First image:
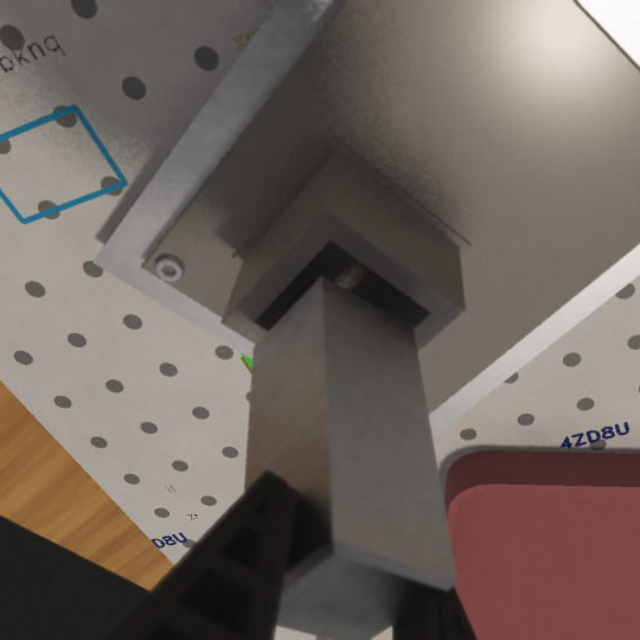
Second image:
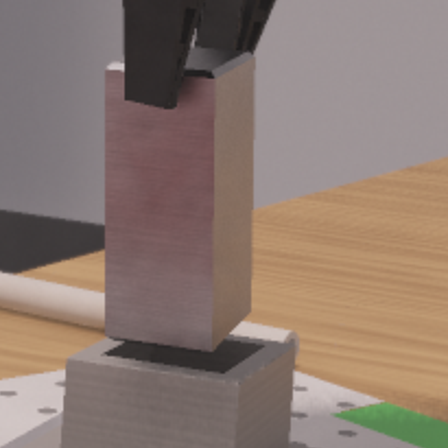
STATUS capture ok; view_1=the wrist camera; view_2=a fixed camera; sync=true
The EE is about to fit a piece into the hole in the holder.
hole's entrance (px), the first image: (341, 317)
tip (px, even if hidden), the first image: (333, 333)
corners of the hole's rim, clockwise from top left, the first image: (330, 239), (431, 313), (352, 384), (253, 322)
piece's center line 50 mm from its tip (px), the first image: (345, 562)
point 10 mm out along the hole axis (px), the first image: (337, 348)
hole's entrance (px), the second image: (185, 349)
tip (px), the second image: (179, 329)
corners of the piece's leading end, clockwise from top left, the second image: (113, 340), (153, 305), (243, 318), (208, 354)
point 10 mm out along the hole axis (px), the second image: (189, 300)
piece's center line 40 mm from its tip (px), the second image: (181, 138)
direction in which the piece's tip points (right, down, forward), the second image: [-0.02, 0.99, 0.17]
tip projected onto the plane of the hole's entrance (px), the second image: (178, 348)
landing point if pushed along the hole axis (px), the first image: (335, 321)

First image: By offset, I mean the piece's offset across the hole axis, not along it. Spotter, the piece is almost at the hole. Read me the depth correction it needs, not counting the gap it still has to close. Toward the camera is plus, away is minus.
+1 mm

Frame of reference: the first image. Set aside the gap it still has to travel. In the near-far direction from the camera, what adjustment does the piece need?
Move it nearer the camera.

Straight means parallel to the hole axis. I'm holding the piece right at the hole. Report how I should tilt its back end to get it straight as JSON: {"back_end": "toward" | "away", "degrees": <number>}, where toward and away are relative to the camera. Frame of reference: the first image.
{"back_end": "toward", "degrees": 5}

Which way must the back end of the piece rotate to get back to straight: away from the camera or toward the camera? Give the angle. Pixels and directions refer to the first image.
Toward the camera, 5°

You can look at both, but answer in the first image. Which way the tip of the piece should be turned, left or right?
It should be turned to the right.

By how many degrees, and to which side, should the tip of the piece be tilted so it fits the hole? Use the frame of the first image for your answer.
8° to the right

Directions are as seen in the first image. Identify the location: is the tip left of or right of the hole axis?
left
